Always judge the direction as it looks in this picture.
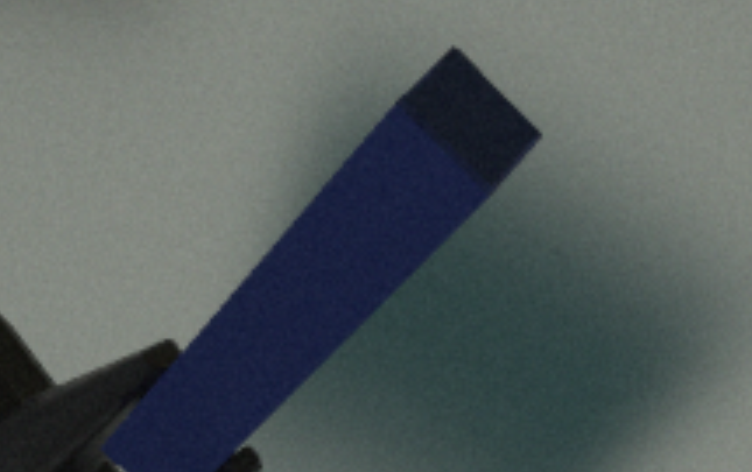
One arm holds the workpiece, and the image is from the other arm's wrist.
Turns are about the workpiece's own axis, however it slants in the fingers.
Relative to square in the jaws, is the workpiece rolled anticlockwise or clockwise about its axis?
Anticlockwise

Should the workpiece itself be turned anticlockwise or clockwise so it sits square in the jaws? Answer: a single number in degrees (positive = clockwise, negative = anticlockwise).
13
